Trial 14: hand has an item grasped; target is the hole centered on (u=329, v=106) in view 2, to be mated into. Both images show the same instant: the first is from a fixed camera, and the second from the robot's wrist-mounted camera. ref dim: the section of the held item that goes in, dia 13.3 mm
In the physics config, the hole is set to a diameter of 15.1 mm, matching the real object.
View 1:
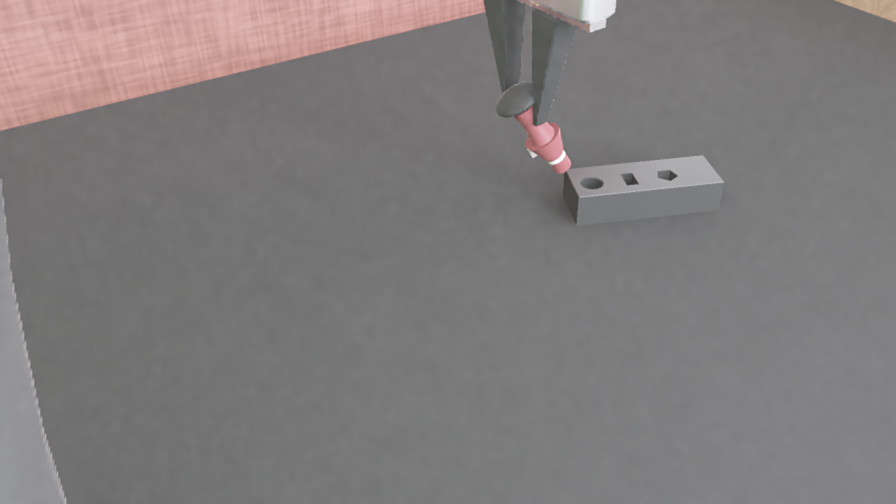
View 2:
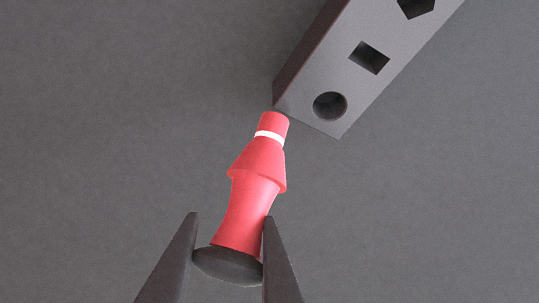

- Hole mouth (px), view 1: [591, 183]
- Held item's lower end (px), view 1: [562, 167]
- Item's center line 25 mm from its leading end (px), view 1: [546, 142]
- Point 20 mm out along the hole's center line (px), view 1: [594, 158]
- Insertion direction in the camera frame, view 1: [0.03, 0.80, 0.60]
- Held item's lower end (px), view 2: [275, 118]
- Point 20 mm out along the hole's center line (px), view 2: [335, 133]
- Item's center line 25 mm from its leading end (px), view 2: [260, 168]
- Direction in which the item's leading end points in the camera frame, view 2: [0.27, -0.89, 0.37]
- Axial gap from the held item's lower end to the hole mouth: 3 mm
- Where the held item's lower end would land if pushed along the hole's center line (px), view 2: [275, 114]
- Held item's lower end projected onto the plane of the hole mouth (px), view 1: [562, 171]

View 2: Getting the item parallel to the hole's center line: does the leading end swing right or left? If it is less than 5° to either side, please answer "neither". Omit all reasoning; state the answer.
Left

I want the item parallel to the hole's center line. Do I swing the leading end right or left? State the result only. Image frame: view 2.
Left

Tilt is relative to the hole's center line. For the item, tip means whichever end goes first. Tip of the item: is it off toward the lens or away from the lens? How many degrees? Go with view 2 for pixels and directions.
Toward the lens, 25°

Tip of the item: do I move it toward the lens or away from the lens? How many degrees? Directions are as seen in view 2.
Away from the lens, 25°

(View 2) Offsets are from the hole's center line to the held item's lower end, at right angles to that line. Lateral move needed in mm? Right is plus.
25 mm
